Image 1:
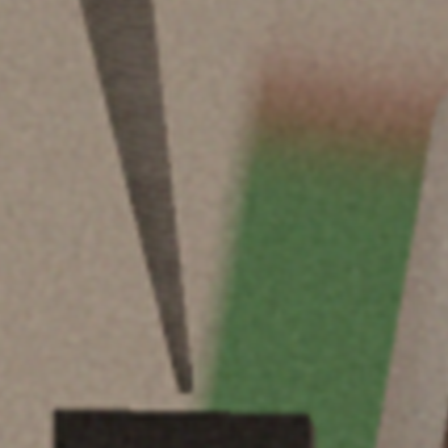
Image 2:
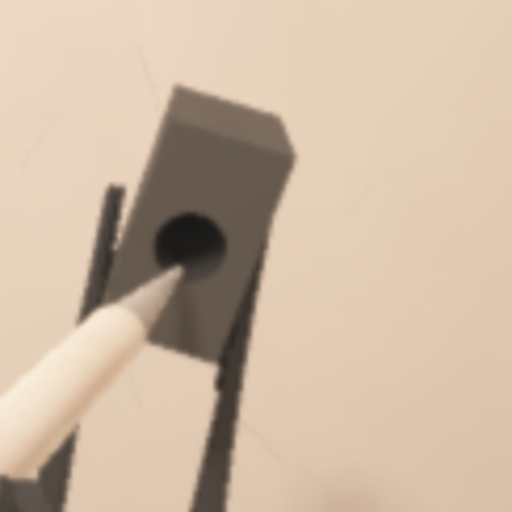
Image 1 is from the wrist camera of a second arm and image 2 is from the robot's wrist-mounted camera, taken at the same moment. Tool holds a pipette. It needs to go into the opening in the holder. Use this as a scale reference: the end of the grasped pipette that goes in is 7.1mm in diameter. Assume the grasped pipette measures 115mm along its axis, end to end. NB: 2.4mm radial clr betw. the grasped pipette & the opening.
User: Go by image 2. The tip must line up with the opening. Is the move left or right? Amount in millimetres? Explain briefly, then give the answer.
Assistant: Tip at (178, 270), opening at (189, 247)
Gap along the axis ≈ 2.2 mm
Pushed straight in, it lands at (178, 267)
Its miss has a component of 10.0 px left
Scale that way ≈ 6.26 px/mm
Offset = 10.0 / 6.26 = 1.6 mm
Final answer: Right, 1.6 mm
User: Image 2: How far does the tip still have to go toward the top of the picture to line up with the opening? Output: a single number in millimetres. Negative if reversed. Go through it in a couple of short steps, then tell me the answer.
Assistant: Tip at (178, 270), opening at (189, 247)
Gap along the axis ≈ 2.2 mm
Pushed straight in, it lands at (178, 267)
Its miss has a component of 20.2 px toward the bottom of the picture
Scale that way ≈ 5.88 px/mm
Offset = 20.2 / 5.88 = 3.4 mm
Final answer: 3.4
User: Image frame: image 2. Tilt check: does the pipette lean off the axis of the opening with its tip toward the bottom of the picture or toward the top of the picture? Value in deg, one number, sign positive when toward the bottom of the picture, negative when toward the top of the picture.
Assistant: 1
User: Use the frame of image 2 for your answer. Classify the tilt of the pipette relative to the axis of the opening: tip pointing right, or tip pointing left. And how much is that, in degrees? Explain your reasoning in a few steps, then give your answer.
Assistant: Tip at (178, 270)
50 mm back along its center line: (94, 356)
If it were straight, that would be at (174, 372)
The difference has a component of 80.5 px left
At about 7.93 px/mm, that's 80.5 / 7.93 = 10.2 mm
Its rear end leans asin(10.2 / 50) = 12° that way, so its tip points right
Final answer: Right, 12°
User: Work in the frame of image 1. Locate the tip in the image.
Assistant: (186, 392)
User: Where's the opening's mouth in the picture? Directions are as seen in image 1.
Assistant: (196, 419)
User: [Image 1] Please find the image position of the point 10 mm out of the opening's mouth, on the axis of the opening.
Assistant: (199, 311)
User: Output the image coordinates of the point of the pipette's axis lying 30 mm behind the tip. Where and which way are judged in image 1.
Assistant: (127, 62)
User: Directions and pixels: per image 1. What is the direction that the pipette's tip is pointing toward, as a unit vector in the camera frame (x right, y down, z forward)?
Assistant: [0.18, 0.98, 0.04]
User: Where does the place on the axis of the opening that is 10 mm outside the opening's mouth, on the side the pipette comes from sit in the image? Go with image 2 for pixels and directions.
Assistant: (189, 263)
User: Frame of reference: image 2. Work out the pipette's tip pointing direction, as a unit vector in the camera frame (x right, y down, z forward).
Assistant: [0.40, -0.23, 0.89]
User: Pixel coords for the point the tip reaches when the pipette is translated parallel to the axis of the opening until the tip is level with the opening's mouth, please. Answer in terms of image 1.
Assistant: (185, 417)
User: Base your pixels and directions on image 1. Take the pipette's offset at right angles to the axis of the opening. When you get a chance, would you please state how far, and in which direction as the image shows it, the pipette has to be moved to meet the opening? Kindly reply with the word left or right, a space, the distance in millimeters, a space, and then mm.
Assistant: right 1.0 mm
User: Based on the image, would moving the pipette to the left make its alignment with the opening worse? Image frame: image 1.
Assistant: Yes
